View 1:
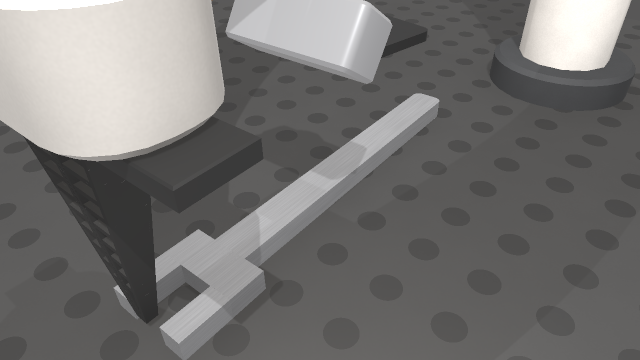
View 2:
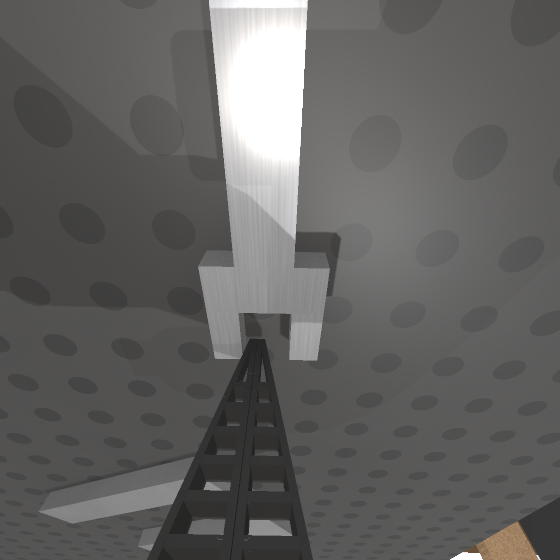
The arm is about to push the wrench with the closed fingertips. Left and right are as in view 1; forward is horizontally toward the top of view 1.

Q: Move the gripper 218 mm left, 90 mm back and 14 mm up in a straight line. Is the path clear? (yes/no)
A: no
